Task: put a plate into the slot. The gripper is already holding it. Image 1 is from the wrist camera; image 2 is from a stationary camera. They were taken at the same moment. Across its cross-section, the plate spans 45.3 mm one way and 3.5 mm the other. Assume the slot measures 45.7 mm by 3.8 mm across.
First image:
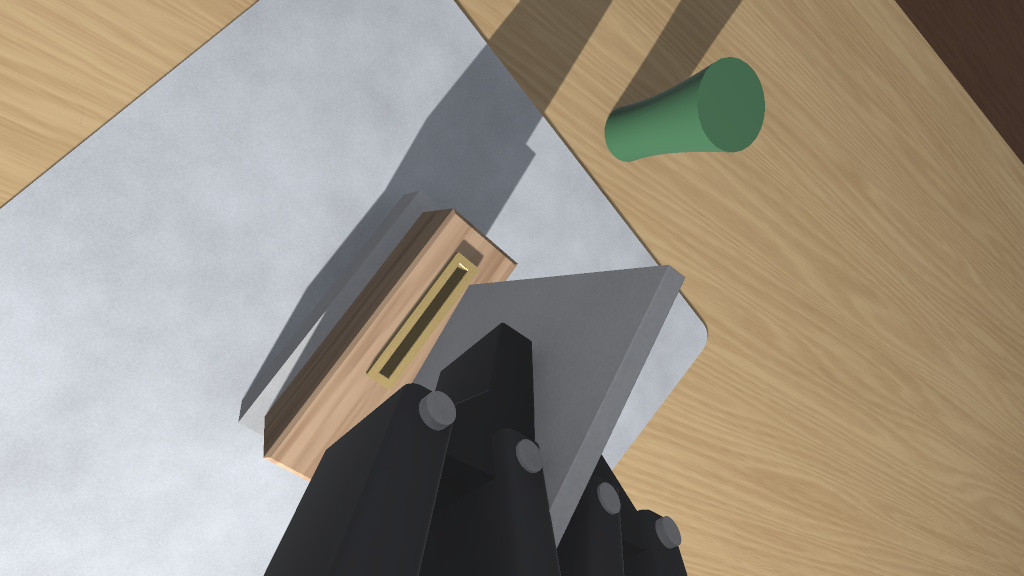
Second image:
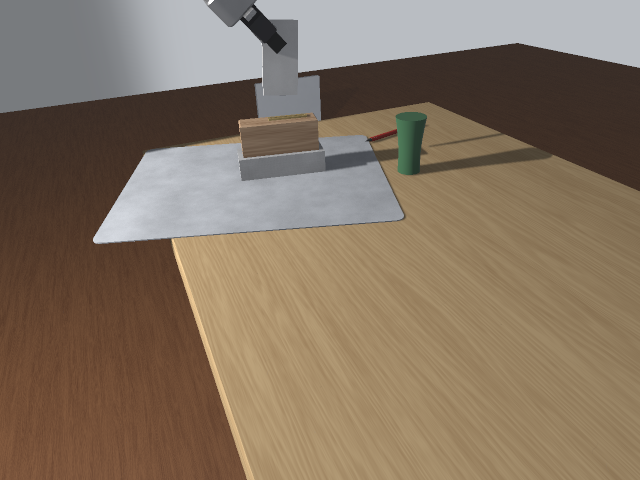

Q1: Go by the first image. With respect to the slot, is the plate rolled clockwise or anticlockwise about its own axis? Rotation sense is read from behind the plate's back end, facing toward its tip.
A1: anticlockwise
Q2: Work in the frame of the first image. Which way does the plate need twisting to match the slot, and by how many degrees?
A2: Clockwise, 4.5°
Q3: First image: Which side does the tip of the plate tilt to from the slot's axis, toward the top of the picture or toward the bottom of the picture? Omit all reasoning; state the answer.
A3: down
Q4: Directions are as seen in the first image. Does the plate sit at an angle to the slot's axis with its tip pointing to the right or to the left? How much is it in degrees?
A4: right, 1.1°
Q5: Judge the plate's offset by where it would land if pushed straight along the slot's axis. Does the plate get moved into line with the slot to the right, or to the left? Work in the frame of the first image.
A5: right
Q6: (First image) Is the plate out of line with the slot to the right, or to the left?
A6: left
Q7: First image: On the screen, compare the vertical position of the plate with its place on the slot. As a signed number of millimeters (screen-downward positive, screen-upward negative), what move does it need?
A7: -5 mm
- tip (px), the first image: (435, 353)
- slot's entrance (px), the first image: (424, 320)
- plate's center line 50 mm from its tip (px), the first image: (499, 374)
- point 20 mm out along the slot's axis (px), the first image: (442, 330)
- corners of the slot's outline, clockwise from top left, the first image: (459, 264), (467, 270), (388, 378), (379, 372)
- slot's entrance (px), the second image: (287, 116)
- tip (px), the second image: (280, 95)
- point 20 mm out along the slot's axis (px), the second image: (286, 101)
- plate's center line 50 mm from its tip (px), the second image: (280, 54)
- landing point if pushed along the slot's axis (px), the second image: (282, 116)
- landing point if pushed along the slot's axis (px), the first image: (411, 336)
